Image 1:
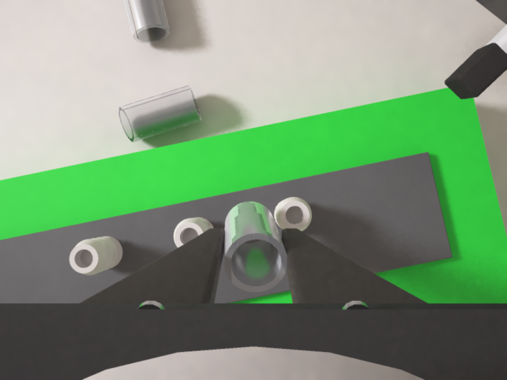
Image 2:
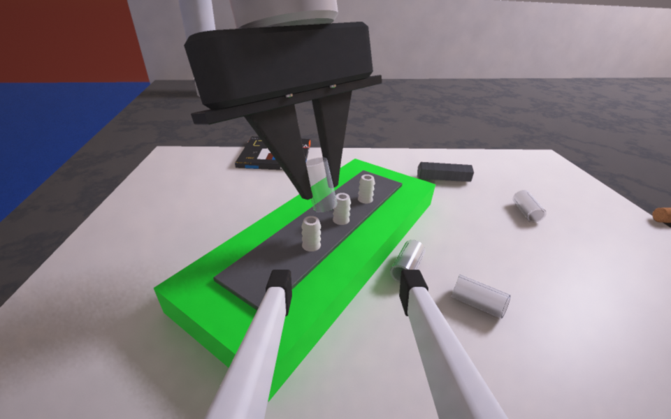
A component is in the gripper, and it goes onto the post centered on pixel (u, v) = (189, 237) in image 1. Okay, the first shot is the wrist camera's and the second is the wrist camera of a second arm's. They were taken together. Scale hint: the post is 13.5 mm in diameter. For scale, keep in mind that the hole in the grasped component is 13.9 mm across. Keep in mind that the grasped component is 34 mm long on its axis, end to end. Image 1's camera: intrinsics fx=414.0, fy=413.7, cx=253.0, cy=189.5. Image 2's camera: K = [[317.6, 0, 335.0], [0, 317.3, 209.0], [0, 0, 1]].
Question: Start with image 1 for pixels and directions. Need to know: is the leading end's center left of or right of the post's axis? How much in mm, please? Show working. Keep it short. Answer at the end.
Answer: Leading end at (249, 225), post at (189, 237)
Gap along the axis ≈ 2.6 mm
Pushed straight on, it lands at (249, 224)
Its miss has a component of 60.5 px right
Scale that way ≈ 2.75 px/mm
Offset = 60.5 / 2.75 = 22.0 mm
Answer: Right, 22.0 mm
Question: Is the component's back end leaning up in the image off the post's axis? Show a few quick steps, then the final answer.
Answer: Leading end at (249, 225)
30 mm back along its center line: (255, 257)
If it were straight, that would be at (246, 228)
The difference has a component of 29.1 px down in the image
At about 3.53 px/mm, that's 29.1 / 3.53 = 8.2 mm
Its back end leans asin(8.2 / 30) = 16° that way, so its leading end points up in the image
Answer: No
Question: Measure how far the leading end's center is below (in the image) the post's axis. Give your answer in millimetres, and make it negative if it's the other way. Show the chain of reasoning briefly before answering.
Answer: Leading end at (249, 225), post at (189, 237)
Gap along the axis ≈ 2.6 mm
Pushed straight on, it lands at (249, 224)
Its miss has a component of 12.2 px up in the image
Scale that way ≈ 2.77 px/mm
Offset = 12.2 / 2.77 = 4.4 mm
Answer: -4.4
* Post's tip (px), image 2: (342, 196)
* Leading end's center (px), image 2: (325, 206)
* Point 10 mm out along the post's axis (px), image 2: (343, 185)
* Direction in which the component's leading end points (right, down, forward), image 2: [0.21, 0.88, 0.43]
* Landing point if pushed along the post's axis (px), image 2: (325, 209)
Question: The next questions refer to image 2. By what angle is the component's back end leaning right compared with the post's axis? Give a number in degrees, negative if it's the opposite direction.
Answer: -14
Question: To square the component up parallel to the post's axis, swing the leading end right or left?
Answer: Left
